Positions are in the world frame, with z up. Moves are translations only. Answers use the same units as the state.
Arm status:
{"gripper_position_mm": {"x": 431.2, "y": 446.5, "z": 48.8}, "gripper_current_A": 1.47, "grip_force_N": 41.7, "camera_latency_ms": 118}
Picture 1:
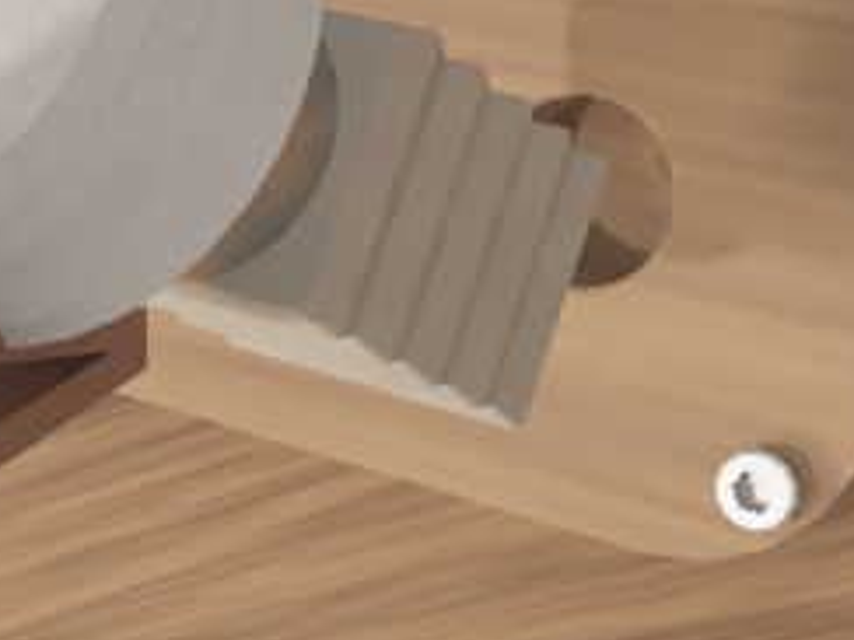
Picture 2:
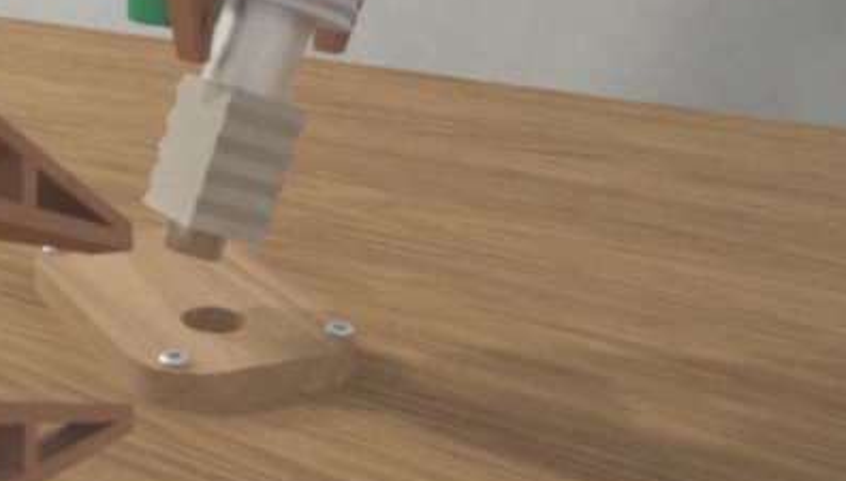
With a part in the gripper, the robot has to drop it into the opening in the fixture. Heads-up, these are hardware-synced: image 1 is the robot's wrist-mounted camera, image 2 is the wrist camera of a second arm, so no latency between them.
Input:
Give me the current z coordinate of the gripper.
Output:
48.8
